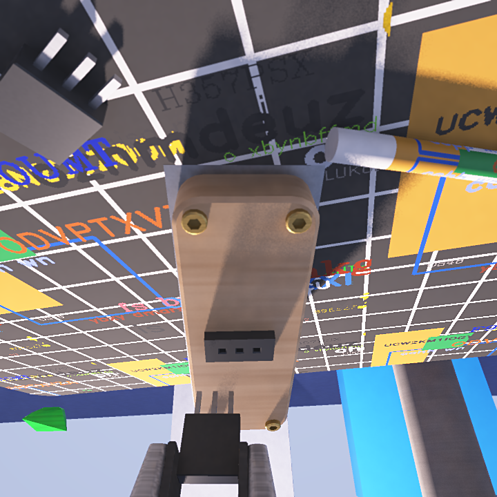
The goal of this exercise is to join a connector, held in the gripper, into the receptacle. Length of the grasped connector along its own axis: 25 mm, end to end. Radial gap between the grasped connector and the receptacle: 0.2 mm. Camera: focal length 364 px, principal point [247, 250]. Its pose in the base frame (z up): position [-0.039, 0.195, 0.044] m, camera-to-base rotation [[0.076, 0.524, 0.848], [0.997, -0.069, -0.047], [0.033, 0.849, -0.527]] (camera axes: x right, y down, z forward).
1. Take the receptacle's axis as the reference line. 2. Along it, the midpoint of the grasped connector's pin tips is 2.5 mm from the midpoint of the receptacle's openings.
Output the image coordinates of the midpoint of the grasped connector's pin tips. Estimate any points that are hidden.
[215, 392]

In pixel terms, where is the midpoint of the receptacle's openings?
[239, 350]

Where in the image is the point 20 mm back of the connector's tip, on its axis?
[210, 460]

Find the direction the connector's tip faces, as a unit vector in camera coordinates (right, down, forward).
[0.00, -0.62, 0.78]

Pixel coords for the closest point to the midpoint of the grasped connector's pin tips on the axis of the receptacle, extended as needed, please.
[239, 357]

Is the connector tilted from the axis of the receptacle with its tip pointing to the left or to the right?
right

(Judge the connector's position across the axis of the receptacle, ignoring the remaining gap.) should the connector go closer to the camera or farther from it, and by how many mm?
closer to the camera, 17.6 mm

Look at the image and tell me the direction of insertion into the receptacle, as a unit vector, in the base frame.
[0.35, -0.04, -0.93]

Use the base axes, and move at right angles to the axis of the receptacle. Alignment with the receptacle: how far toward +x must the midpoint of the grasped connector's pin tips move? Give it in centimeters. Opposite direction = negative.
-1.53

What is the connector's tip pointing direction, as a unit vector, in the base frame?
[0.34, 0.01, -0.94]

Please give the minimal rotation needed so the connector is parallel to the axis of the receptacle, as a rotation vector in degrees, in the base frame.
[-3, -1, -1]

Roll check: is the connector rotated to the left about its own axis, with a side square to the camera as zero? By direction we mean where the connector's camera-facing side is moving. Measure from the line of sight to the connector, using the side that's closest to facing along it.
yes
